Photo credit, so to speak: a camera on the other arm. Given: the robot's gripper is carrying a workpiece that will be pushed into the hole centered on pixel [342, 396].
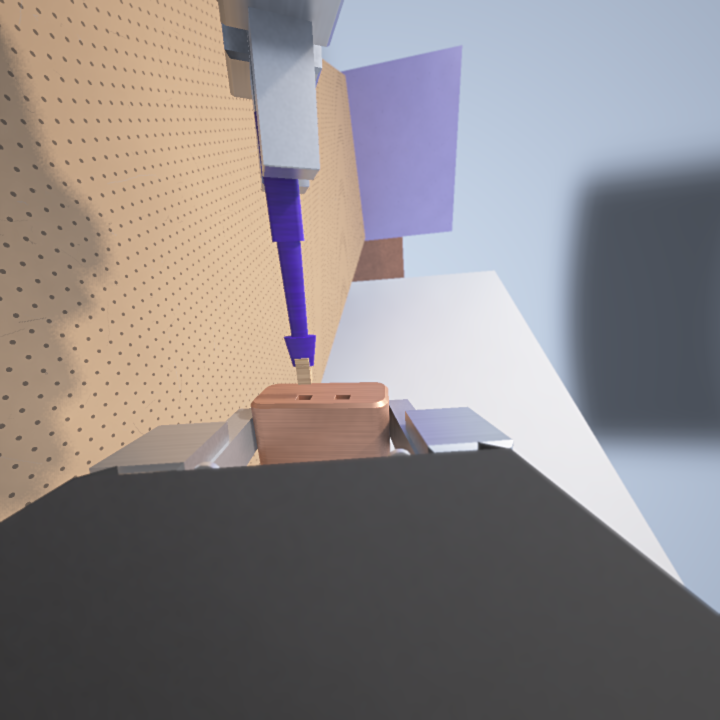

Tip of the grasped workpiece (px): (305, 382)
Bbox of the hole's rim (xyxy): [333, 394, 350, 399]
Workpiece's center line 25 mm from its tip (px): (296, 306)
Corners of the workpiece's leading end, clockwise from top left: (299, 380), (312, 379), (311, 384), (297, 384)
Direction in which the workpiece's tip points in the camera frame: [0.04, 0.93, 0.37]
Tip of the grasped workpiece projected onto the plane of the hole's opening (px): (307, 397)
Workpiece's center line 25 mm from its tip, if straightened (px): (296, 304)
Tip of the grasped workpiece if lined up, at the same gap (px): (341, 381)
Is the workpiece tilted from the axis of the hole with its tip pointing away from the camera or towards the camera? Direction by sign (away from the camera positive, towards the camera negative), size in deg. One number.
7
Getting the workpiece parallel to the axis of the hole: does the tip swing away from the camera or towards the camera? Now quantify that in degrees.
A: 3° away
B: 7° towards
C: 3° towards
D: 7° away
B
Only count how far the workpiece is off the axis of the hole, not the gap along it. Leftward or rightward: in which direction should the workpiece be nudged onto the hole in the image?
Rightward
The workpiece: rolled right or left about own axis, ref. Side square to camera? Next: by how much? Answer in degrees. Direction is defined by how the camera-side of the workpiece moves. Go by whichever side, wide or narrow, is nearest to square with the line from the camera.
Hard to tell from this view: probably between 26° left and 9° right. I'd look again from closer, or from another side.
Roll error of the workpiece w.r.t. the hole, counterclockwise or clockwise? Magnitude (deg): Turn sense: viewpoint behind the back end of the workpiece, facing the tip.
Can't tell exactly from this view: somewhere between 23° clockwise and 12° counterclockwise. A closer look or another angle would help.
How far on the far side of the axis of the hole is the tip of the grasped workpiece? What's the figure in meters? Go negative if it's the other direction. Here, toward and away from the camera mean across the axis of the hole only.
0.003
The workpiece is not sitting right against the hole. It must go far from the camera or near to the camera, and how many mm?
Near to the camera, by 3 mm.
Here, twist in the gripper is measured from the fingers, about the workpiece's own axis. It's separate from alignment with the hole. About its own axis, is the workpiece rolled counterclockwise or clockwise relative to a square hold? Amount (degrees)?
Hard to tell from this view: somewhere between 37° clockwise and 2° clockwise. I'd look again from closer, or from another side.
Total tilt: 7°
